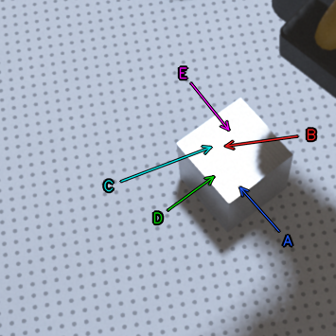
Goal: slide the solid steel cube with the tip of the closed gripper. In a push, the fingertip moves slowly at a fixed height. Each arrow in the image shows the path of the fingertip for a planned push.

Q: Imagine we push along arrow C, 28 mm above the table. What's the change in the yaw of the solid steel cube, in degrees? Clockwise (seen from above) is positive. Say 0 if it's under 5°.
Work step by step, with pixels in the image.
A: The push goes from (121, 181) to (210, 147).
In the image, it goes mostly right.
The center of mass is at (233, 166).
The push's line passes above the center of mass.
Pushing right, above the center of mass, turns it clockwise.
Answer: 27
